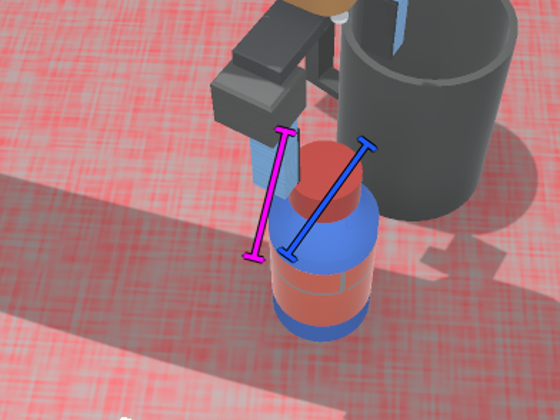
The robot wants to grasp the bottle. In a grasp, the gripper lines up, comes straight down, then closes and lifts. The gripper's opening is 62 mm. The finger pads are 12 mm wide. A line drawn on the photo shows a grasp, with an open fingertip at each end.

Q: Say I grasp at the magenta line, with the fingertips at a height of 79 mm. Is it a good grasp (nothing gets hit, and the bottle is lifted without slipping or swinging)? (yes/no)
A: no
